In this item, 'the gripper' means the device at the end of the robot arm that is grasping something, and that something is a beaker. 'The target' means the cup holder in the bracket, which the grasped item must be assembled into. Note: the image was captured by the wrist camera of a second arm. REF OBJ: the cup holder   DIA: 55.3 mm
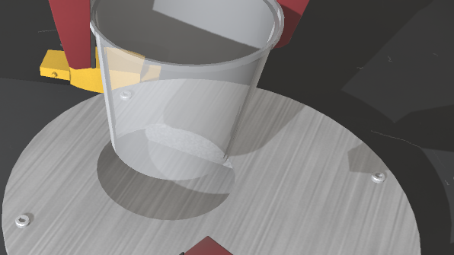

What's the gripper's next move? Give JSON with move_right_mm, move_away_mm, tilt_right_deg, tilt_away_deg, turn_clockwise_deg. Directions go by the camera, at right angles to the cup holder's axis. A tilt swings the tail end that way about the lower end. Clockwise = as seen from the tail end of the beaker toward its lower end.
{"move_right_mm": -1.0, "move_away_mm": 3.2, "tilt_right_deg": 0, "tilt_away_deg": 0, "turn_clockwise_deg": 0}
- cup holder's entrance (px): [165, 168]
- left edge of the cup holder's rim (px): [97, 161]
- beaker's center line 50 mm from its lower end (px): [184, 17]
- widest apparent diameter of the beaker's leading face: 122 px
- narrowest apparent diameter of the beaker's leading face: 80 px
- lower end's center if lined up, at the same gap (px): [169, 131]
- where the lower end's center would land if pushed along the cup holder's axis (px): [167, 173]
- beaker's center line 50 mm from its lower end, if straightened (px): [184, 17]
